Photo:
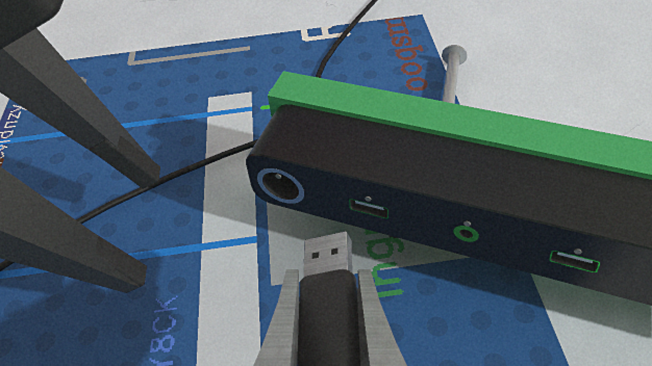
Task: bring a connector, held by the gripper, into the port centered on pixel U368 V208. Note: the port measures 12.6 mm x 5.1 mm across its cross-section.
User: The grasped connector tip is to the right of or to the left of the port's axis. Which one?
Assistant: left
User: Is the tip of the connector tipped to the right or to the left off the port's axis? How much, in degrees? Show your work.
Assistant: Tip at (327, 239)
30 mm back along its center line: (328, 348)
If it were straight, that would be at (282, 341)
The difference has a component of 44.5 px to the right
At about 4.31 px/mm, that's 44.5 / 4.31 = 10.3 mm
Its rear end leans asin(10.3 / 30) = 20° that way, so its tip points to the left
Answer: left, 20 degrees
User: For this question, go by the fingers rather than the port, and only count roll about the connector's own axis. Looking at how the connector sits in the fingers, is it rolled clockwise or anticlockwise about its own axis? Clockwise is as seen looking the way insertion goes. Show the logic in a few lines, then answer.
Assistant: Across its tip, its midline runs from (306, 244) to (348, 235)
Square in the fingers, that would run from (305, 239) to (350, 239)
So it's rolled about 20° anticlockwise
Answer: anticlockwise
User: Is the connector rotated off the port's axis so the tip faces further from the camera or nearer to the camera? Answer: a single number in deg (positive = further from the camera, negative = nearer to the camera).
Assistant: 6
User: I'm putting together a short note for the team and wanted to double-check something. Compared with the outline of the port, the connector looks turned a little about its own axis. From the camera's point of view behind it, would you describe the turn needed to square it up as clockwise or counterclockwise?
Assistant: Clockwise
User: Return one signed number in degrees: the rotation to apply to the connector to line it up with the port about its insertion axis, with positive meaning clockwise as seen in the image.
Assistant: 15
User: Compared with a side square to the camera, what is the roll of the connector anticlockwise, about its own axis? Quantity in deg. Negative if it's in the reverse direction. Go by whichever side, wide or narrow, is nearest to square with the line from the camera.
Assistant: 19
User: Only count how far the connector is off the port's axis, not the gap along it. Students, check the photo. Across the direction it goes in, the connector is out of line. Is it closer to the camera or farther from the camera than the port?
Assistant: Closer
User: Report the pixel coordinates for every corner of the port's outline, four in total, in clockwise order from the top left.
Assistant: (350, 199), (387, 208), (387, 218), (350, 208)
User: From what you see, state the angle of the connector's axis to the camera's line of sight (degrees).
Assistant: 55 degrees
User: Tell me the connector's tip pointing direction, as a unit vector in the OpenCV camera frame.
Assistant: [0.00, -0.66, 0.75]
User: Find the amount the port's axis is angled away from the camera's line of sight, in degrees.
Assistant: 55 degrees
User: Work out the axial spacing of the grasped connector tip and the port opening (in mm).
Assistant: 29.6 mm
